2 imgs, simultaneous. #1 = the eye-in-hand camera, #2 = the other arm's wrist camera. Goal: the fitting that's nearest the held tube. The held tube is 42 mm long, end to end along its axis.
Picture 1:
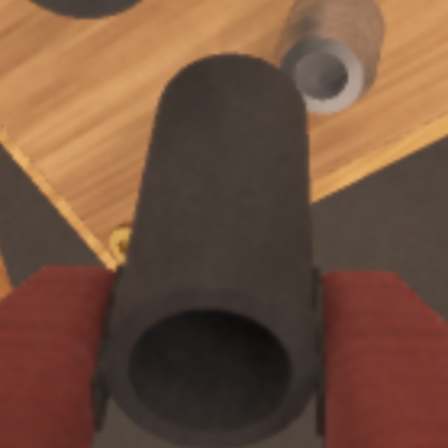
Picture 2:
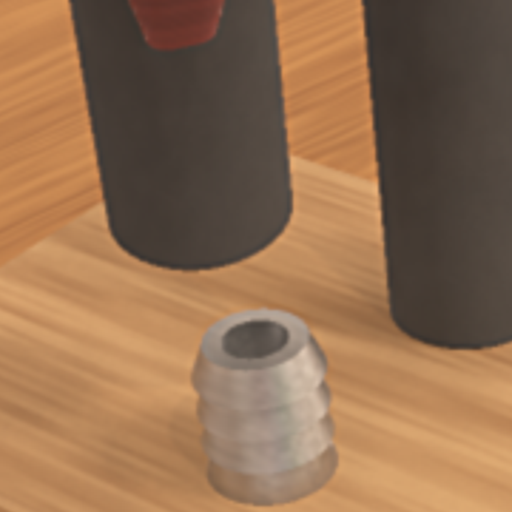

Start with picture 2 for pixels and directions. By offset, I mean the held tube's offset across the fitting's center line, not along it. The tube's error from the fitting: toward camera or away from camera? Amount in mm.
Away from camera, 8.5 mm.

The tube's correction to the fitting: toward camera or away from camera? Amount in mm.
Toward camera, 8.5 mm.

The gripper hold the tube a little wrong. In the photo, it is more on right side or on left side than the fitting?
Left side

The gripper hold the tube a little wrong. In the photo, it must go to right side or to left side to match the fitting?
Right side

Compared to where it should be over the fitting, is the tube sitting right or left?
left

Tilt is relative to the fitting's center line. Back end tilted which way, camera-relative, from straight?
Toward the camera.

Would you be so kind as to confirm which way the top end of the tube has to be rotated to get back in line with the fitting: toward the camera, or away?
Away
